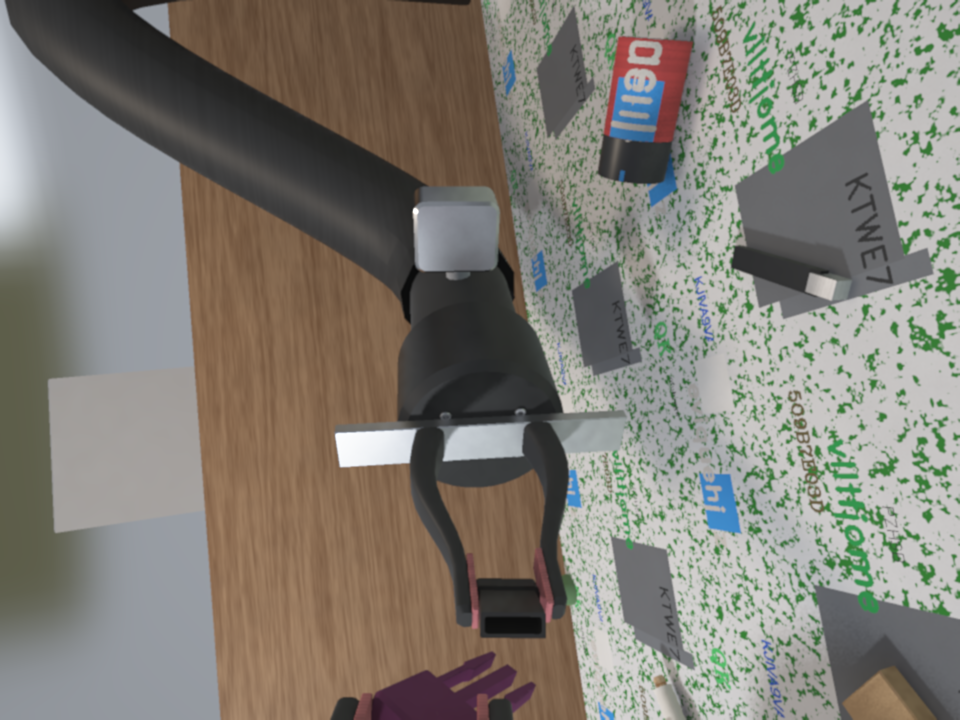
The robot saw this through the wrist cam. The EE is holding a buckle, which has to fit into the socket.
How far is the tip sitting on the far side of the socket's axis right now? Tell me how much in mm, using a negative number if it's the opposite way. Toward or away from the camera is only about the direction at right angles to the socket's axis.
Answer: +6.8
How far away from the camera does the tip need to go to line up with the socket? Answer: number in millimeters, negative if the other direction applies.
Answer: -6.8
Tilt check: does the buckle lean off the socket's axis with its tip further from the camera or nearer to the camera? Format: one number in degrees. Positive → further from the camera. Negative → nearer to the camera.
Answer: +10
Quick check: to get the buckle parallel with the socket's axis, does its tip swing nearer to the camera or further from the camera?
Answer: Nearer
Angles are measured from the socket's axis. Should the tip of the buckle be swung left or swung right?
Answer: It should be swung left.
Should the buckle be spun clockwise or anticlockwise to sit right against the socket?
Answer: anticlockwise
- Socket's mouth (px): (513, 625)
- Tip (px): (510, 674)
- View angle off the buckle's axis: 32°
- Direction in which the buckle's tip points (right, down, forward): [0.51, 0.17, 0.84]
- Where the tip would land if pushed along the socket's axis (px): (506, 650)
